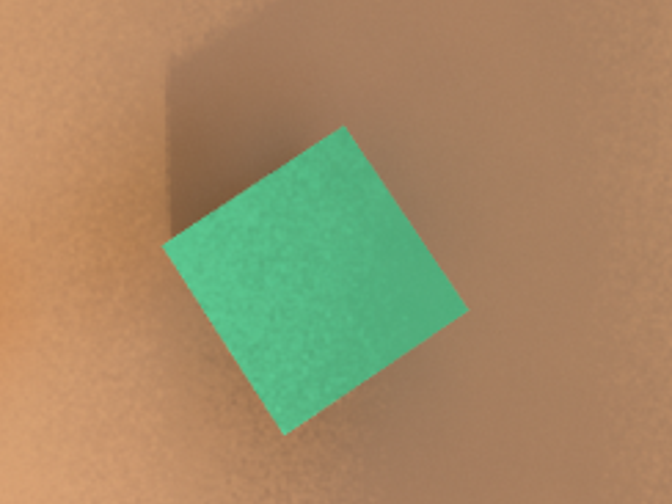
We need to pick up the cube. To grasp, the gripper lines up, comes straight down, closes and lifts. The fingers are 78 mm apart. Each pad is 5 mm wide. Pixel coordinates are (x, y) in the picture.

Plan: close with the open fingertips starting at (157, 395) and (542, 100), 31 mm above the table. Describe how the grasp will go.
It's held firmly, and lifts cleanly.
